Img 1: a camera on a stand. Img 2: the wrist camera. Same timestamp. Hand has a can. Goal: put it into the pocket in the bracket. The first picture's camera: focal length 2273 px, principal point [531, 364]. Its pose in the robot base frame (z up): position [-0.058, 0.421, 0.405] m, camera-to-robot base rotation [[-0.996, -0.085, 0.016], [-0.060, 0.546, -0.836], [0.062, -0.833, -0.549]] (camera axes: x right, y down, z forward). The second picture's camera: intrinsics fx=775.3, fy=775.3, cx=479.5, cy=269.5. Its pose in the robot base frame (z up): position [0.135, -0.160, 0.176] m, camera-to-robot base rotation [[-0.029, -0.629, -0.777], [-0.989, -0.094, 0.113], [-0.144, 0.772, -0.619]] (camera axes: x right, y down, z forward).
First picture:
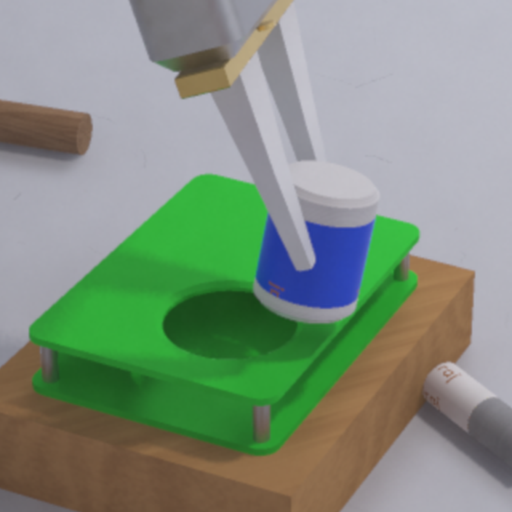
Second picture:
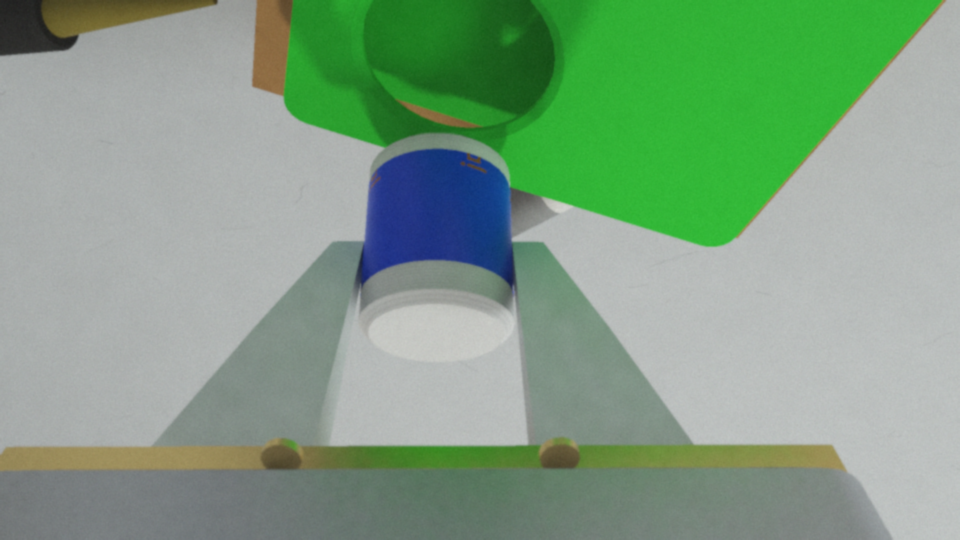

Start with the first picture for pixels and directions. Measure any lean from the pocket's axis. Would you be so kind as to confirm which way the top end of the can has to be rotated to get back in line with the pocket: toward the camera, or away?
Toward
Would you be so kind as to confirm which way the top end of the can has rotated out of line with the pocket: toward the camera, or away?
Away
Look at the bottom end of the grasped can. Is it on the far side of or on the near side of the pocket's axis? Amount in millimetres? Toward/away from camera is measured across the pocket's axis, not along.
6.6 mm to the near side
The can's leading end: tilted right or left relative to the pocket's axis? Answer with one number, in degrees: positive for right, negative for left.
-10
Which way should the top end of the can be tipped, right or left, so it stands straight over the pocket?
It should be tipped left.
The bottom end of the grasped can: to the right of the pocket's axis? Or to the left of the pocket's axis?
right
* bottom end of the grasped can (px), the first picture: [303, 302]
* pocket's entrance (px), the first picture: [229, 319]
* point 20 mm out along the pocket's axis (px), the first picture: [229, 260]
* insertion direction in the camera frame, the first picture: [-0.06, 0.83, 0.55]
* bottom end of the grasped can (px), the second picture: [439, 171]
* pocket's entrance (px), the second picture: [456, 59]
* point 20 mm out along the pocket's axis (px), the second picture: [438, 125]
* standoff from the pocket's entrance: 9.7 mm
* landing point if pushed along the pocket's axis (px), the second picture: [447, 141]
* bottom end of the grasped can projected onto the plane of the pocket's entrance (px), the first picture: [303, 331]
